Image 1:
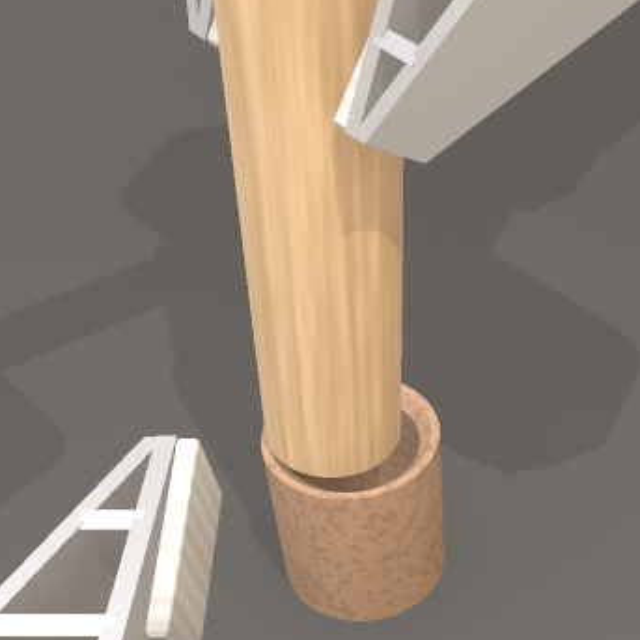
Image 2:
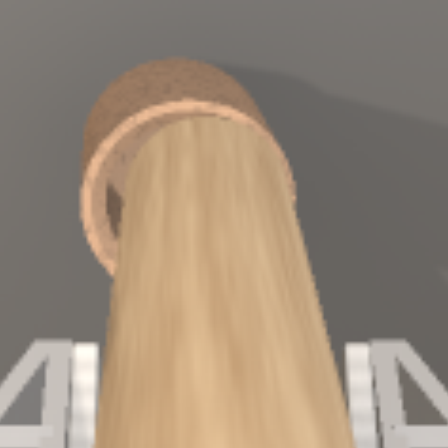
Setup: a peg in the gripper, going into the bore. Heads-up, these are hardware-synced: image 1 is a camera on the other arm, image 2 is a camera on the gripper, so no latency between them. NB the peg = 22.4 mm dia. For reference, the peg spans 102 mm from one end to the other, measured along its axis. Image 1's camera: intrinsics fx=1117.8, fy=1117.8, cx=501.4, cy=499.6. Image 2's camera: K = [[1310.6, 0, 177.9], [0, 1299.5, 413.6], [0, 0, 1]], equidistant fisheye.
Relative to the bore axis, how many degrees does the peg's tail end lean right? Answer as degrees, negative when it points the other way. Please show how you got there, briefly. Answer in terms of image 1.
Tip at (333, 427)
50 mm back along its center line: (319, 162)
If it were straight, that would be at (296, 156)
The difference has a component of 22.0 px right
At about 7.6 px/mm, that's 22.0 / 7.6 = 2.9 mm
Its tail end leans asin(2.9 / 50) = 3° that way, so its tip points left
=> +3

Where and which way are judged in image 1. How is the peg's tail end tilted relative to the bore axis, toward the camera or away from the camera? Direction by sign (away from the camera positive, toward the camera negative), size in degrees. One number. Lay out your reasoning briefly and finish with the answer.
Tip at (333, 427)
50 mm back along its center line: (319, 162)
If it were straight, that would be at (296, 156)
The difference has a component of 6.7 px toward the camera
At about 3.99 px/mm, that's 6.7 / 3.99 = 1.7 mm
Its tail end leans asin(1.7 / 50) = 2° that way, so its tip points away from the camera
=> -2

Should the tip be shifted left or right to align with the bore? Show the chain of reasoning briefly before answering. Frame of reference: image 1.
Tip at (333, 427), bore at (350, 433)
Gap along the axis ≈ 0.9 mm
Pushed straight in, it lands at (334, 431)
Its miss has a component of 16.3 px left
Scale that way ≈ 6.05 px/mm
Offset = 16.3 / 6.05 = 2.7 mm
=> right
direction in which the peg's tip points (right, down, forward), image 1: [-0.07, 0.66, 0.75]
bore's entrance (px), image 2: (188, 204)
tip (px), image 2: (206, 194)
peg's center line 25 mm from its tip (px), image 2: (210, 258)
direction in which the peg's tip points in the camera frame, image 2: [0.00, -0.46, 0.89]
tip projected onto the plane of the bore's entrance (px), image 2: (205, 192)

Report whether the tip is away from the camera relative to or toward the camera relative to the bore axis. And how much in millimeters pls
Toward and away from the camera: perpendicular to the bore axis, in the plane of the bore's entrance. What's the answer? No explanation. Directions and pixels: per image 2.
1.0 mm toward

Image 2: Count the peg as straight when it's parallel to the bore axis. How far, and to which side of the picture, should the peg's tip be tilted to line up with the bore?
4° to the left

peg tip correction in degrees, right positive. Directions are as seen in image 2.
-4

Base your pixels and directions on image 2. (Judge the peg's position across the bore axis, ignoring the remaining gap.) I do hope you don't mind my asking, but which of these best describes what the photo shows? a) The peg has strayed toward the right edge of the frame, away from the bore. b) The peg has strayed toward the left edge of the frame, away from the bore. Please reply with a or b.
a

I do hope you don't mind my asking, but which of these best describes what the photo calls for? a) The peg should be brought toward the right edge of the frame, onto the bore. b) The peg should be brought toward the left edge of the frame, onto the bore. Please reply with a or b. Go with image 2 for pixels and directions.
b
